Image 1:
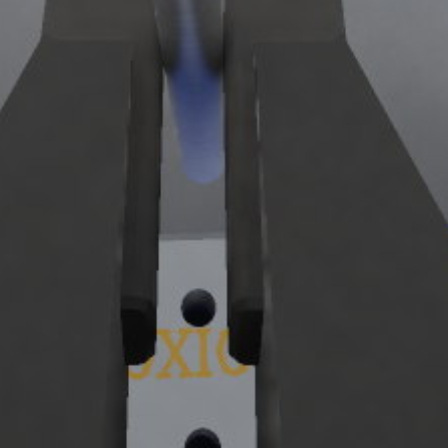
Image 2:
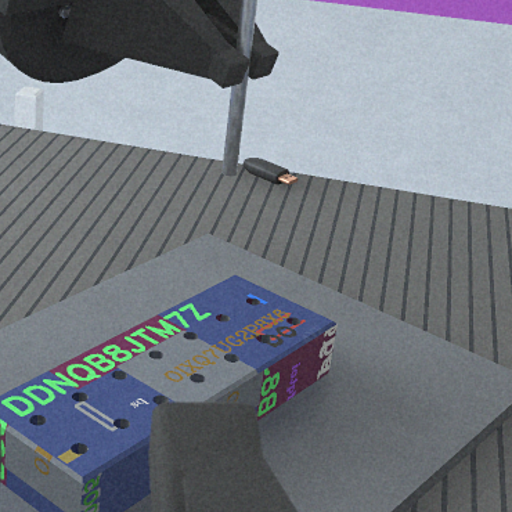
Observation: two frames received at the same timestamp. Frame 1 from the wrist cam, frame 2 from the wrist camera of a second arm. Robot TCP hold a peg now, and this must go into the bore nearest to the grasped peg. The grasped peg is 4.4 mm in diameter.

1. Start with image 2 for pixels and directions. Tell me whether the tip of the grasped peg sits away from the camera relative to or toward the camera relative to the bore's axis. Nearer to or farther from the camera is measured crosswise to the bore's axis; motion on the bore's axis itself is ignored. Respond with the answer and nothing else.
Toward

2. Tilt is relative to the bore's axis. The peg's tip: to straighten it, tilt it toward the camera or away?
Away, by 2°.

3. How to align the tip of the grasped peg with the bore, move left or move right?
Left
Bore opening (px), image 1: [198, 307]
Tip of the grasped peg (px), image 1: [203, 159]
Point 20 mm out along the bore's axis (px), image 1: [199, 285]
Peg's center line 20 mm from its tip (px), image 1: [197, 103]
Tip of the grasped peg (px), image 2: [229, 173]
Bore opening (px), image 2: [197, 378]
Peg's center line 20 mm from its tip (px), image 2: [236, 107]
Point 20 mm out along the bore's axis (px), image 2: [203, 325]
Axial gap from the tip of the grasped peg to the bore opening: 73.2 mm
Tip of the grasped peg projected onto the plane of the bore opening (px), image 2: [204, 382]
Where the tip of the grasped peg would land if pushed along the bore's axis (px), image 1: [198, 283]

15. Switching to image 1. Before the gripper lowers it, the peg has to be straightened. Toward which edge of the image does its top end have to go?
Right

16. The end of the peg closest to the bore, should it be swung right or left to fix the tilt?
It should be swung left.
